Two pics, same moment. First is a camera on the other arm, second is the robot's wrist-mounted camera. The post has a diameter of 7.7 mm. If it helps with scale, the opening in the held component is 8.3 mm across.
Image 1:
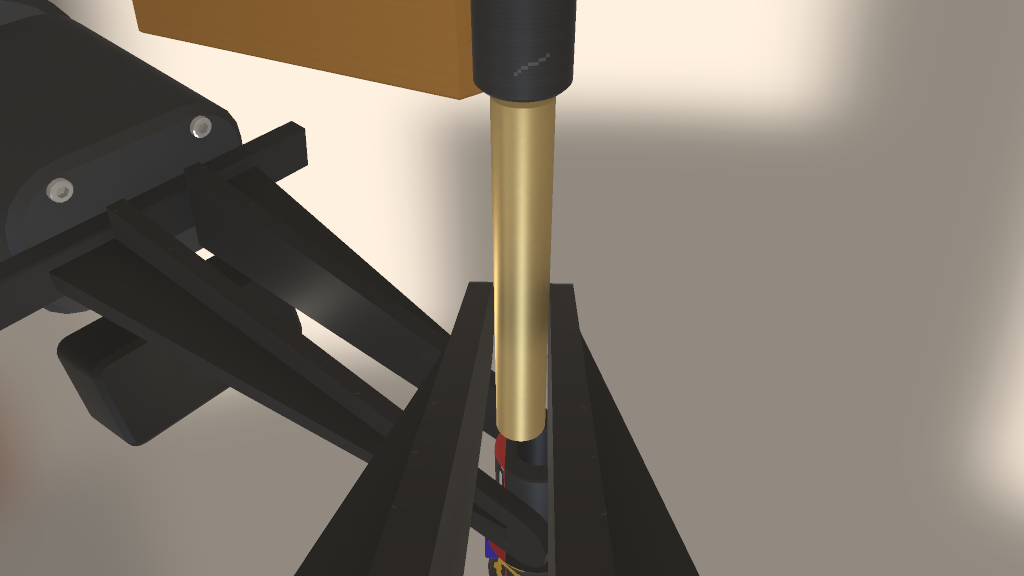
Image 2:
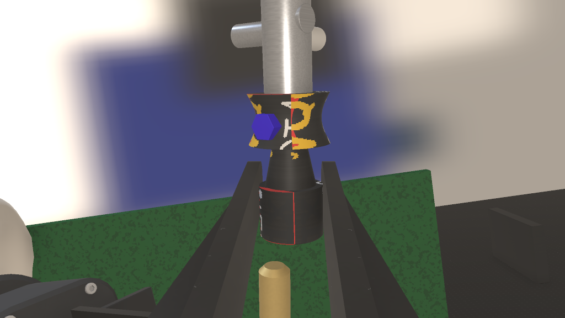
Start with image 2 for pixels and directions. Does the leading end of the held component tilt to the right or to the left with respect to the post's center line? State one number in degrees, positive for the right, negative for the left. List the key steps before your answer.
Leading end at (291, 233)
50 mm back along its center line: (286, 17)
If it were straight, that would be at (291, 16)
The difference has a component of 4.8 px to the left
At about 4.57 px/mm, that's 4.8 / 4.57 = 1.1 mm
Its back end leans asin(1.1 / 50) = 1° that way, so its leading end points to the right
=> 1

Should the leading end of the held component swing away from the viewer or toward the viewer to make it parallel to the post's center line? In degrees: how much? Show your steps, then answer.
If it were straight, the held component would be seen about 69° from end-on
It's seen about 70° from end-on
Its back end leans 70 - 69 = 1° away from the viewer, so its leading end points toward the viewer
=> Away, 1°

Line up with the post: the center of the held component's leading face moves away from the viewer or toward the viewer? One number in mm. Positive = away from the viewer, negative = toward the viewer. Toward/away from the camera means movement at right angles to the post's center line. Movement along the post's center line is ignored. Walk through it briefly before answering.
Image 2: leading end at (291, 233), post at (274, 265)
Image 1: leading end at (539, 446), post at (520, 428)
Let g be the gap along the axis, d the offset away from image 2's camera, and s the offset to the right in image 2
s ≈ 4.3 mm
In image 2 it looks 7.3 mm out along the axis: 0.91 g + 0.42 d - 0.01 s = 7.3
In image 1 it looks 3.1 mm across the axis (right is positive): 0.78 d + 0.63 s = 3.1
Solving: g = 7.8 mm, d = 0.5 mm
=> -0.5

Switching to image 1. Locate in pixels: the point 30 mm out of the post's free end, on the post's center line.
(520, 539)

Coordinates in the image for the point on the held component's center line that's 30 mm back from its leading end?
(537, 554)

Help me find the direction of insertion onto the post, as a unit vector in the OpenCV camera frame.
[0.00, -0.78, -0.63]

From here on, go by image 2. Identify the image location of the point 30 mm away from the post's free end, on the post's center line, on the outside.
(273, 142)

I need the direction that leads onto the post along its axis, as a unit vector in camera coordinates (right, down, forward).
[0.01, 0.98, 0.20]

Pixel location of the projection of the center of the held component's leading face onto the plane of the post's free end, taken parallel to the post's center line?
(292, 264)

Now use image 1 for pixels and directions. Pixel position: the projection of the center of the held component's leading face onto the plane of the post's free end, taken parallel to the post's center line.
(540, 414)

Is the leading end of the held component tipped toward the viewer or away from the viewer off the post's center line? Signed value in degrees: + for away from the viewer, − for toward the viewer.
2

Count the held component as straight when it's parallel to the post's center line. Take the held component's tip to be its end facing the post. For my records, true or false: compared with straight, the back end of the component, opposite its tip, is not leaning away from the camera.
True
